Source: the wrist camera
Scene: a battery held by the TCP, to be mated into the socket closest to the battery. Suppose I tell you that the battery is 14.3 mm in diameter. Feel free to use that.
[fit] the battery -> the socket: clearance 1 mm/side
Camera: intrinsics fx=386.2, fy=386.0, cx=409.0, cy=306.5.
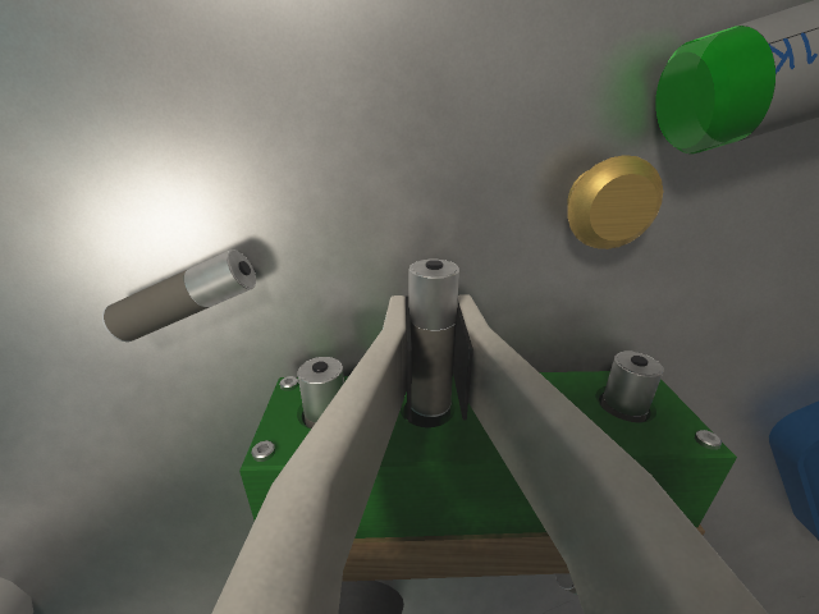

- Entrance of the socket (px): (427, 407)
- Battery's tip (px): (429, 403)
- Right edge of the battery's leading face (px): (450, 403)
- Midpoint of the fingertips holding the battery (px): (430, 327)
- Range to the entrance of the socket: 13.7 cm
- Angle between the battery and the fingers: 90°
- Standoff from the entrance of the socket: 1.5 mm
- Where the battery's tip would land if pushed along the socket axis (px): (429, 406)
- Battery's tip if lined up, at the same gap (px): (427, 404)
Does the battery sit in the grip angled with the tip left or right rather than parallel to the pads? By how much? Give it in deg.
0°
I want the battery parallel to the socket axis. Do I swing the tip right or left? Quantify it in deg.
0°
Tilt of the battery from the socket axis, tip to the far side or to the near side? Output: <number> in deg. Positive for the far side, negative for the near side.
0
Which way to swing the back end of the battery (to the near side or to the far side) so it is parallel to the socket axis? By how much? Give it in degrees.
0°
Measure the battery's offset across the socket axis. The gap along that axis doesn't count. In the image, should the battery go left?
Yes
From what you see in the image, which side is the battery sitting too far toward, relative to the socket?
The right
